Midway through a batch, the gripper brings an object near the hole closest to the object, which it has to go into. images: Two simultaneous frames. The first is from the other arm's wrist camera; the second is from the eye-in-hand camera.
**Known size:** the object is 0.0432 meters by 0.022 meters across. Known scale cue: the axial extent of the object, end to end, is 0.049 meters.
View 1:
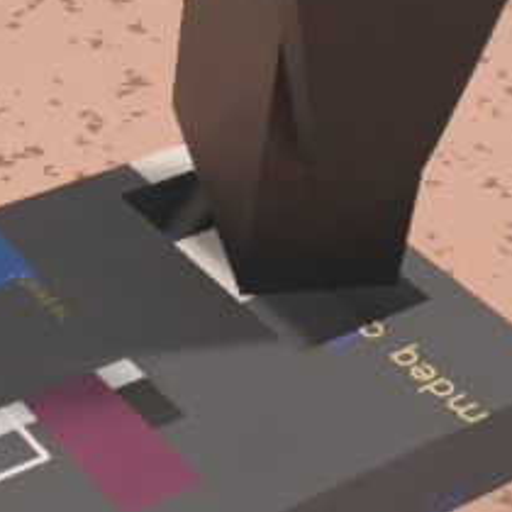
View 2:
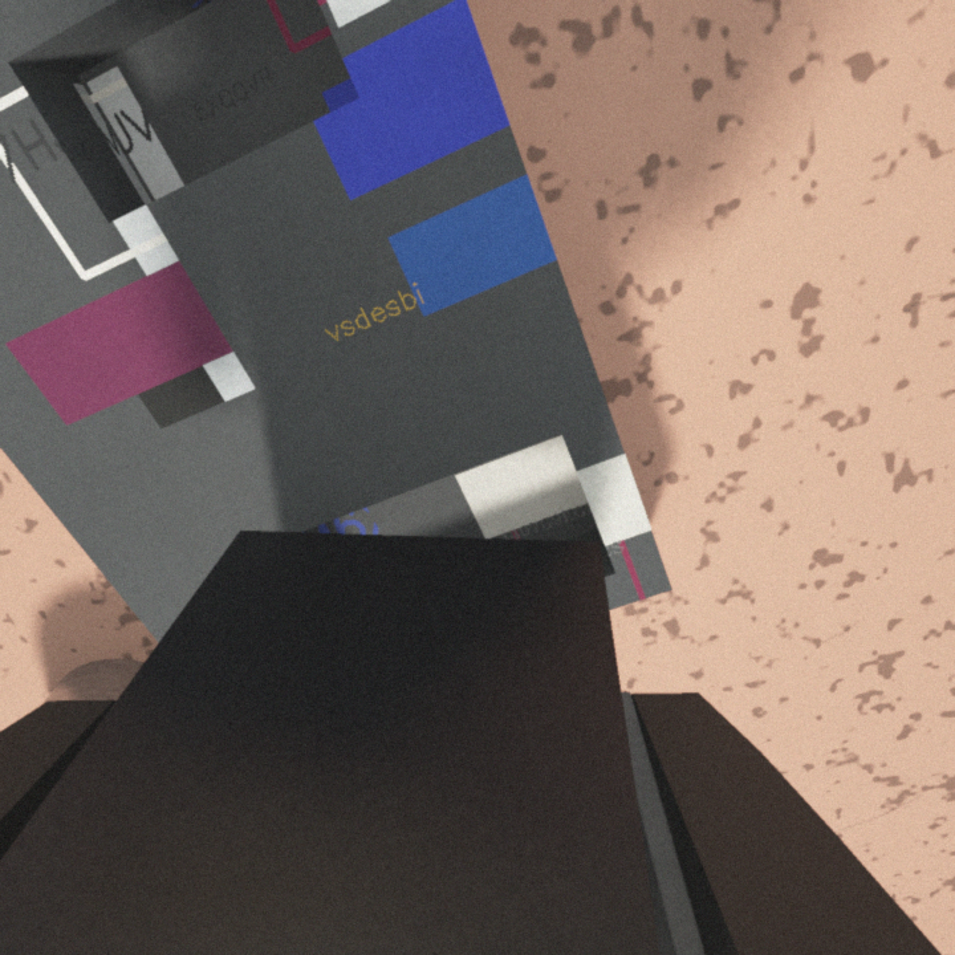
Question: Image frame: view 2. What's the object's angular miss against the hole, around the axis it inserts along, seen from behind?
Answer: 22 degrees clockwise
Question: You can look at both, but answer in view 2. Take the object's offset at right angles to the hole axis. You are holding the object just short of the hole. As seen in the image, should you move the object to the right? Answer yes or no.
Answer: Yes
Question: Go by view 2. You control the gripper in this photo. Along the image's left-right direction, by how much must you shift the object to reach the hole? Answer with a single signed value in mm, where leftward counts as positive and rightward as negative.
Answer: -1.9 mm
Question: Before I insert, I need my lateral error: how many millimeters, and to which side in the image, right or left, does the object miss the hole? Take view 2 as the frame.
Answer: 1.9 mm, left
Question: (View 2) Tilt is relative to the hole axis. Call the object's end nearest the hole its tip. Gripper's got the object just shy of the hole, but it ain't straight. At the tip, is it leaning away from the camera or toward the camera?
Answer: Toward
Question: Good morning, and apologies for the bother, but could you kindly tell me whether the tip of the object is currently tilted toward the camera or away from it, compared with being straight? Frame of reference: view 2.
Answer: Toward
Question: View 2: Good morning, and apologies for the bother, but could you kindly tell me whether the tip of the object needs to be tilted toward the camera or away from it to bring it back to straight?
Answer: Away
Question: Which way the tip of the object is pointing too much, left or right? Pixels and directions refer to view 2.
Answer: It points too much to the right.
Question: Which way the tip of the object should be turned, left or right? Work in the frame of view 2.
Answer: It should be turned to the left.
